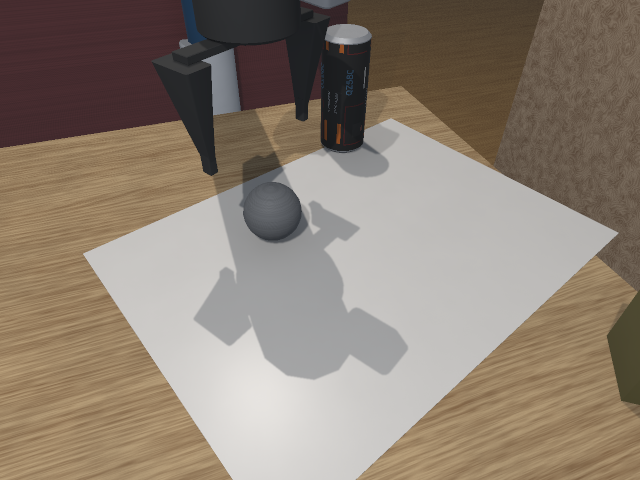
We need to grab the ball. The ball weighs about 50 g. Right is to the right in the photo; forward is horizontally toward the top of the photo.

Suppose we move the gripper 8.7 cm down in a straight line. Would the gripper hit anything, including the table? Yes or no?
Yes
